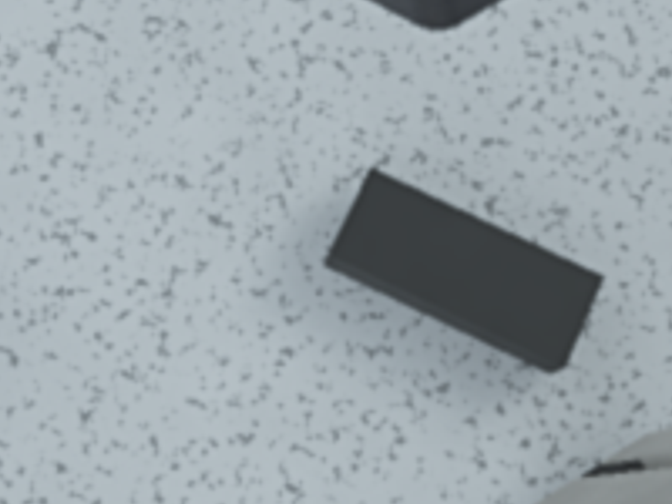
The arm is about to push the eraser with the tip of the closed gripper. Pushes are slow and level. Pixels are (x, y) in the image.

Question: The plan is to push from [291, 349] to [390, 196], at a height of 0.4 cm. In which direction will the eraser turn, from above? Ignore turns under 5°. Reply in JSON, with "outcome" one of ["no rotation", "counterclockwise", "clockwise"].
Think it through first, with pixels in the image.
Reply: In the image, it goes mostly up.
The center of mass is at [460, 270].
The push's line passes left of the center of mass.
Pushing up, left of the center of mass, turns it clockwise.
Answer: {"outcome": "clockwise"}
